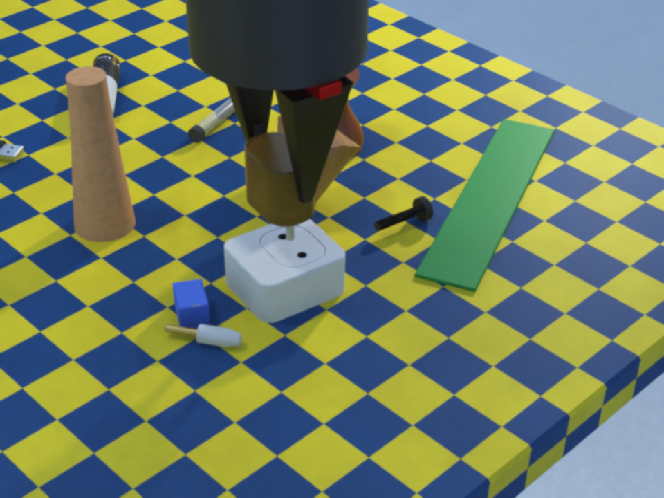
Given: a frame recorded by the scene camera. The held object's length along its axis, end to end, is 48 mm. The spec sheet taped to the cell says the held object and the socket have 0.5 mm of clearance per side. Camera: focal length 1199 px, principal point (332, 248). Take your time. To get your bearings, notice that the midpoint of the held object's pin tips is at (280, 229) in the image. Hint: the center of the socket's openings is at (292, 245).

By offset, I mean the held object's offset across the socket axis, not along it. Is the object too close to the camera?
Yes.

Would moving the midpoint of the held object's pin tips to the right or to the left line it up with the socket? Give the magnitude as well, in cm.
right, 0.61 cm

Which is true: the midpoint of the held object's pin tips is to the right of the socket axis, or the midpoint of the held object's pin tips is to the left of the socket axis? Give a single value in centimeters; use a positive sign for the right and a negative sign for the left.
-0.61

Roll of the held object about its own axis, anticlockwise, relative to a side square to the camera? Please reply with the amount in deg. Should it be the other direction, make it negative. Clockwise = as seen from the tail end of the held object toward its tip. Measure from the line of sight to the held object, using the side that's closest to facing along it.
31

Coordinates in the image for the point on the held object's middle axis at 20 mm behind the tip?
(279, 197)

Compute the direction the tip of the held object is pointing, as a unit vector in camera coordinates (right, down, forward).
[-0.01, 0.80, 0.60]

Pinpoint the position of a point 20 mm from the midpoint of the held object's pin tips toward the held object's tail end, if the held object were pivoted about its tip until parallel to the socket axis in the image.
(279, 197)

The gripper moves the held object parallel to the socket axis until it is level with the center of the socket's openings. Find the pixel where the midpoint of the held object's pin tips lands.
(280, 249)

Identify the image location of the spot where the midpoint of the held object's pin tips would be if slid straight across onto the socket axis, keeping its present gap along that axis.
(292, 226)
